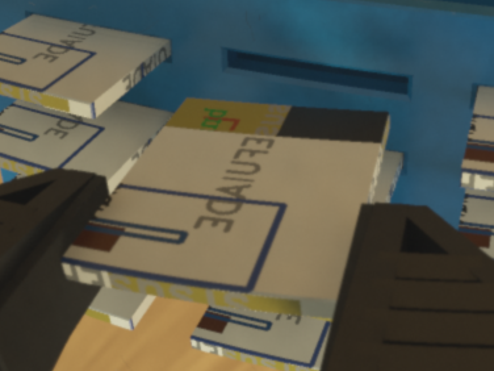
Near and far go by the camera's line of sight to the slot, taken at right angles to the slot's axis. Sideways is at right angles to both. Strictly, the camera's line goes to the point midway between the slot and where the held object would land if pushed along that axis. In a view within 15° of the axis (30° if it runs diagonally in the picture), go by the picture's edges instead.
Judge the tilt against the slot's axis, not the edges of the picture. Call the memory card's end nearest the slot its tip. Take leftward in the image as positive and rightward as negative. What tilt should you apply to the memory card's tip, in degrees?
-4.1°

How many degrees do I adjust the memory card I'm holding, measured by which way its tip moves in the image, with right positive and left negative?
4.1°

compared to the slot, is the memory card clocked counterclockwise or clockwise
counterclockwise

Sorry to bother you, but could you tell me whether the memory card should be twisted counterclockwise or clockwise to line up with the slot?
Clockwise

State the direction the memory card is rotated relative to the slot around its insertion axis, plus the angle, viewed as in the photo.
counterclockwise, 3.4°
